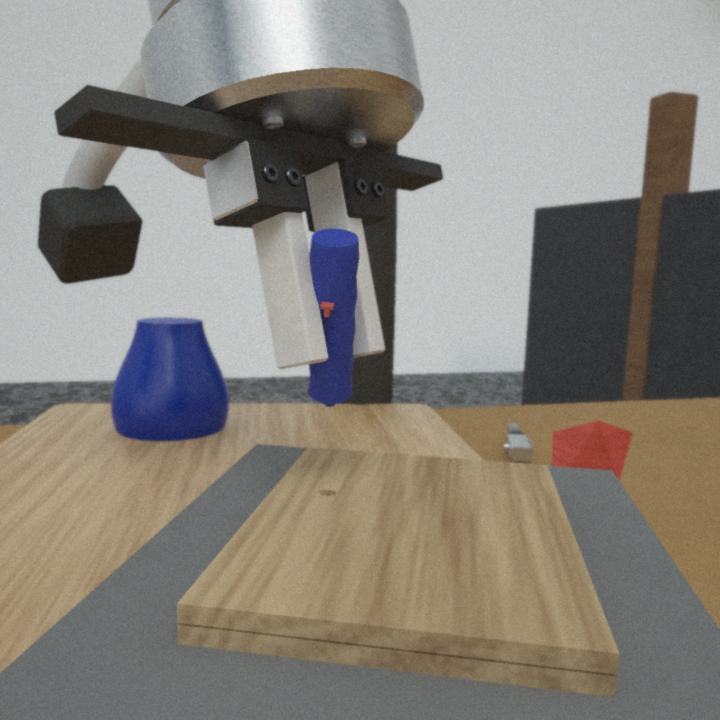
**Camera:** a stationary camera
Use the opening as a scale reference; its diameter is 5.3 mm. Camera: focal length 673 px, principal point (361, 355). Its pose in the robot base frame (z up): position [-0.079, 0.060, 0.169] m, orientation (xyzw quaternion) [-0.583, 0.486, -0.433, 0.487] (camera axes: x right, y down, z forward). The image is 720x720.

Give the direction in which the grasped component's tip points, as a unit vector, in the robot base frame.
[0.40, 0.09, -0.91]
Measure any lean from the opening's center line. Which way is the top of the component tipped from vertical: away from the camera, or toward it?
toward
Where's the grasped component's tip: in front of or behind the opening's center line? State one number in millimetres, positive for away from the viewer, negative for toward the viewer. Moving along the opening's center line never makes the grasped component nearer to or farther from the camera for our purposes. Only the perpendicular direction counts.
0.0
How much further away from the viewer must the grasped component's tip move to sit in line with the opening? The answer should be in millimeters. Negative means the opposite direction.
0.0
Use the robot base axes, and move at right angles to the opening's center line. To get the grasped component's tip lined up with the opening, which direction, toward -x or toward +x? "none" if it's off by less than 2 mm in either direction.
none
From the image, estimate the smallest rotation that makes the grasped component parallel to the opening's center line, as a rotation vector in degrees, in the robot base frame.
[-5, 24, 0]
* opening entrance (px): (327, 492)
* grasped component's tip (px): (329, 403)
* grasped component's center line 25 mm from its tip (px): (332, 332)
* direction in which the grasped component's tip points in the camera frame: [-0.05, 0.84, 0.54]
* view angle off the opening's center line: 70 deg
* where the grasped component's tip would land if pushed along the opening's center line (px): (327, 492)
